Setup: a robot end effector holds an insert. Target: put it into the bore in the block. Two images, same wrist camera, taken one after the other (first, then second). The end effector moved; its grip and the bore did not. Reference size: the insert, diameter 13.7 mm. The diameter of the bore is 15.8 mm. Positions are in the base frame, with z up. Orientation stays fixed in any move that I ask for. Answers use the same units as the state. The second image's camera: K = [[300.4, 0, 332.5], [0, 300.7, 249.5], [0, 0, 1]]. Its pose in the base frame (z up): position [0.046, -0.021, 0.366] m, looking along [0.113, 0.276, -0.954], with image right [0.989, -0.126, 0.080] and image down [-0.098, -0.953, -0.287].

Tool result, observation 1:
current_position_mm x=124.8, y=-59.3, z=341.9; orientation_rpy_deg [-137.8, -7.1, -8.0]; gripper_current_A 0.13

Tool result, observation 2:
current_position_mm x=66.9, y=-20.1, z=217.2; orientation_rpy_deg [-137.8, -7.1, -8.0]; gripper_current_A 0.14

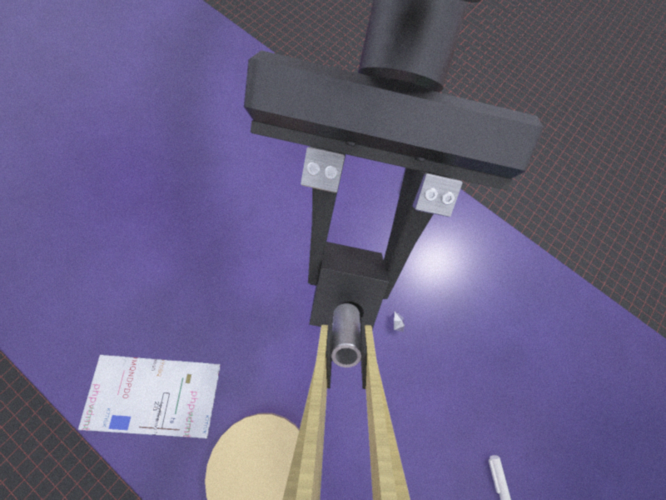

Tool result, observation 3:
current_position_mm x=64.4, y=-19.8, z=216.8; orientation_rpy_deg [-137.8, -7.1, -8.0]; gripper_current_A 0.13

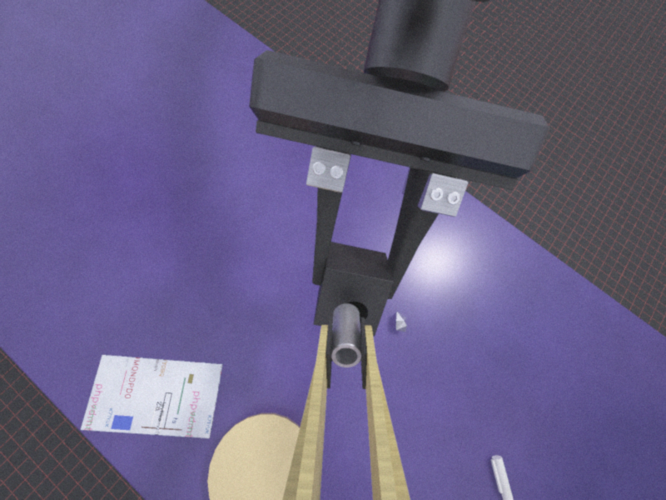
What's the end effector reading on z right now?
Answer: 216.8
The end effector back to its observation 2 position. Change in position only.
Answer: x=2.5, y=-0.3, z=0.4
